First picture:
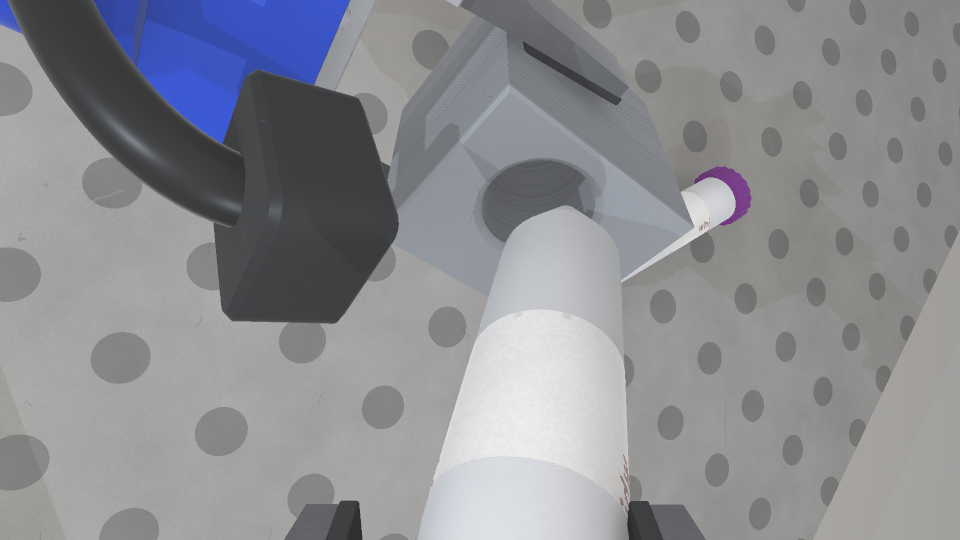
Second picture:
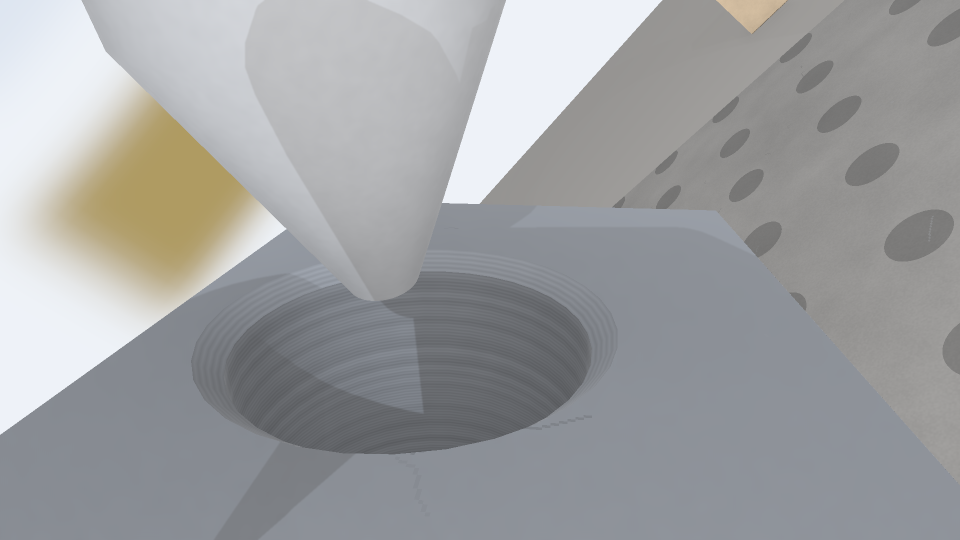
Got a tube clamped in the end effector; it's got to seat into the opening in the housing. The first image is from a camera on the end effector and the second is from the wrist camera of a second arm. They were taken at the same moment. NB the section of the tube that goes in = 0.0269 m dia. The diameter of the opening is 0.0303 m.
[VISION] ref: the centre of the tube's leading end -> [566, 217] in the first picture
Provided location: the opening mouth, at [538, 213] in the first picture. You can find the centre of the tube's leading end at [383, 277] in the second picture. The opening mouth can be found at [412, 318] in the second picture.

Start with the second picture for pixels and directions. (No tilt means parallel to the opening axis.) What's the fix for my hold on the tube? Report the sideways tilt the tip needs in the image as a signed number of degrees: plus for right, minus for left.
-7°

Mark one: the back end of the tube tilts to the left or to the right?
left

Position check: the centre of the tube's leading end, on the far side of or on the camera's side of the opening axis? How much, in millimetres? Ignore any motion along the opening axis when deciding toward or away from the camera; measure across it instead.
6.9 mm to the far side

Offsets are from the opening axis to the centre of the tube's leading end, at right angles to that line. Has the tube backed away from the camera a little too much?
Yes

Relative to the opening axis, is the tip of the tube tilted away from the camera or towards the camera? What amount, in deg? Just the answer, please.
14° away
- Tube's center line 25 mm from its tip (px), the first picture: [559, 266]
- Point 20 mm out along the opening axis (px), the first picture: [543, 265]
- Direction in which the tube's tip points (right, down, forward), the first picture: [0.18, -0.53, 0.83]
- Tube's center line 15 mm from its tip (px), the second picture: [347, 128]
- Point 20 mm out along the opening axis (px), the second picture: [397, 69]
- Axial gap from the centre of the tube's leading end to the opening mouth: 1.1 mm
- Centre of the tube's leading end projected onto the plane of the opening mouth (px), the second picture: [384, 288]
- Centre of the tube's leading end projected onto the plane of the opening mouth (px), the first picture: [565, 214]

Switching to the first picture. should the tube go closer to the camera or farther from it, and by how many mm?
closer to the camera, 1.8 mm

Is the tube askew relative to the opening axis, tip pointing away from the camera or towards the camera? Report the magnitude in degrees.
14° away

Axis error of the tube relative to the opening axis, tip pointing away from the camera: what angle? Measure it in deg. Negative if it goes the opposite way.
14
